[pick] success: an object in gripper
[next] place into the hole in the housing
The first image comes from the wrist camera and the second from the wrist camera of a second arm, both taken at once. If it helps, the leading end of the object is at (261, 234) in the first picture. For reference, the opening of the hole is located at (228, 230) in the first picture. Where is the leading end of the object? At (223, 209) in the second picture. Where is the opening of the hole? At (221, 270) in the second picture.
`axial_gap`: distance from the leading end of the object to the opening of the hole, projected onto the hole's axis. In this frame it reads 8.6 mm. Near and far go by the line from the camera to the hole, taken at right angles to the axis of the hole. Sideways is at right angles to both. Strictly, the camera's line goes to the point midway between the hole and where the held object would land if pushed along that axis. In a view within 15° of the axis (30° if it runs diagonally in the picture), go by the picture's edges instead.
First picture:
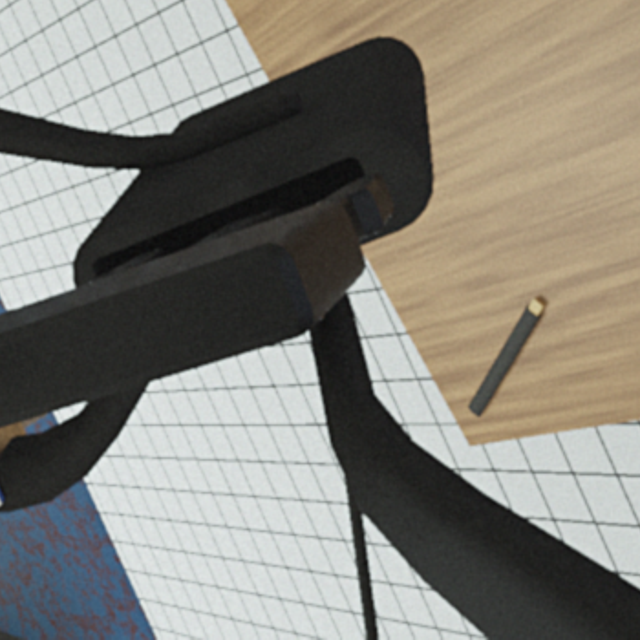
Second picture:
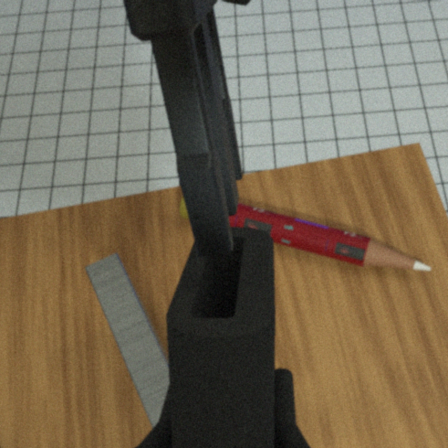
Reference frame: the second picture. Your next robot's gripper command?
Tilt the object's rear end 9° right and 8° away from the camera, pivoting on its leading end. Move the object 0.56 cm towards the camera. Then push it straight in.
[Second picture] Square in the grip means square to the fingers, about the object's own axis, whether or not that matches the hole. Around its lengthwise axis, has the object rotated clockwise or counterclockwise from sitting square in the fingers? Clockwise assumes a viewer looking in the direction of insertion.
counterclockwise
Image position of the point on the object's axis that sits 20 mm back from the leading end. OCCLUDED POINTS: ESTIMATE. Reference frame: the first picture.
(204, 273)
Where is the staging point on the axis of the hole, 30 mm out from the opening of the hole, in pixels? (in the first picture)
(190, 314)
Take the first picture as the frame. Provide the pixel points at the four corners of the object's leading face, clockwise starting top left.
(137, 255), (380, 171), (396, 211), (151, 292)
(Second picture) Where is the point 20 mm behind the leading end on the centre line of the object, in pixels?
(199, 85)
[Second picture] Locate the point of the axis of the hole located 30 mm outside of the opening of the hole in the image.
(218, 72)
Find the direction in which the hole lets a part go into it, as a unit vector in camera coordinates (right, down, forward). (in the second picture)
[-0.01, 0.94, 0.34]
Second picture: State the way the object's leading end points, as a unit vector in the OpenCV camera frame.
[0.14, 0.87, 0.47]
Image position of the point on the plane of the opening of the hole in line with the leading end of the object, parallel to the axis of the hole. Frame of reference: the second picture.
(224, 259)
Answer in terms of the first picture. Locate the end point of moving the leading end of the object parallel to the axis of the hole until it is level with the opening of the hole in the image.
(268, 214)
